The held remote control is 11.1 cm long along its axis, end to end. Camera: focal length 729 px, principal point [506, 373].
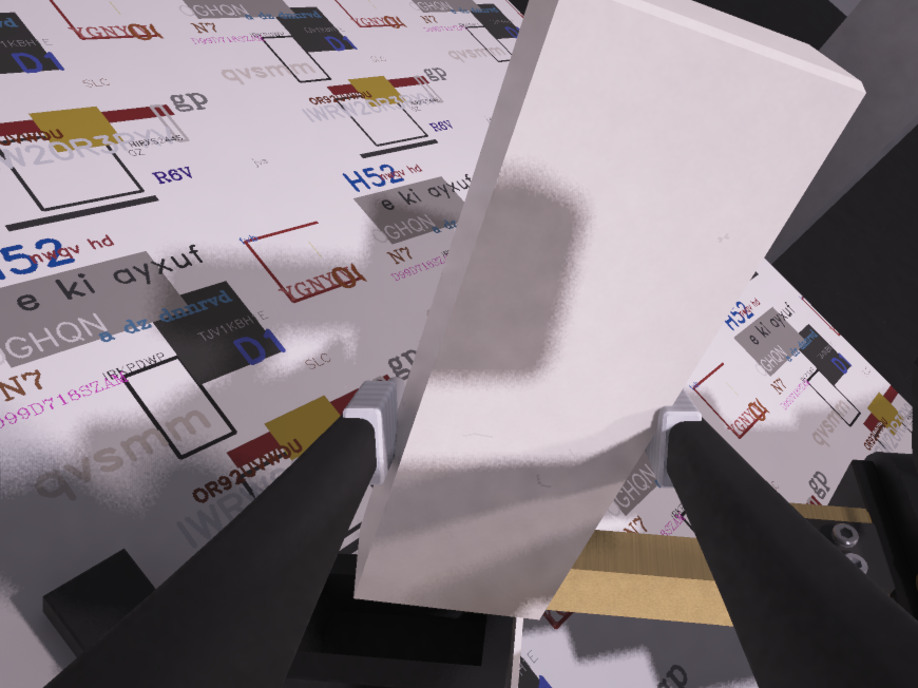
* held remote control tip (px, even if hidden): [447, 575]
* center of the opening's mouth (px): [395, 616]
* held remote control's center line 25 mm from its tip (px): [484, 495]
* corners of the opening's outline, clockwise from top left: [317, 572], [490, 585], [481, 666], [293, 650]
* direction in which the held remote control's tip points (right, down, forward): [-0.32, 0.75, 0.58]
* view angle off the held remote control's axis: 38.5°
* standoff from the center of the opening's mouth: 12.6 mm
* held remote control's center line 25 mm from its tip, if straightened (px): [438, 503]
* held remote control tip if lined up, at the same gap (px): [388, 586]
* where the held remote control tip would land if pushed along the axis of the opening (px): [451, 606]

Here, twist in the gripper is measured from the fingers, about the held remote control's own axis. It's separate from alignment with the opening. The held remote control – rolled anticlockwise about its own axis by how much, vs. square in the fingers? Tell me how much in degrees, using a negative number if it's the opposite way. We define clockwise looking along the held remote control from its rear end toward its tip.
6.2

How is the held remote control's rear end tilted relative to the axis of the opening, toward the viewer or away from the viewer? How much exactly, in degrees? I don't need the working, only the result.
1.4° away

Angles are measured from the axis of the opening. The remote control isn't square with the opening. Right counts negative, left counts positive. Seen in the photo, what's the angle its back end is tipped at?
-20.1°

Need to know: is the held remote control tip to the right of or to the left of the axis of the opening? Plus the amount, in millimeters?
12.1 mm right

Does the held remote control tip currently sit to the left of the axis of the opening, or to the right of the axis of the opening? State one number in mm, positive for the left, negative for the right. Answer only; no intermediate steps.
-12.1

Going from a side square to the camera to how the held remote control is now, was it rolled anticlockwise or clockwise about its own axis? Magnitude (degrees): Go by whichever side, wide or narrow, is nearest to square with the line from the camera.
21.8° anticlockwise

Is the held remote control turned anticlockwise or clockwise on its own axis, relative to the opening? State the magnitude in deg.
9.1° anticlockwise
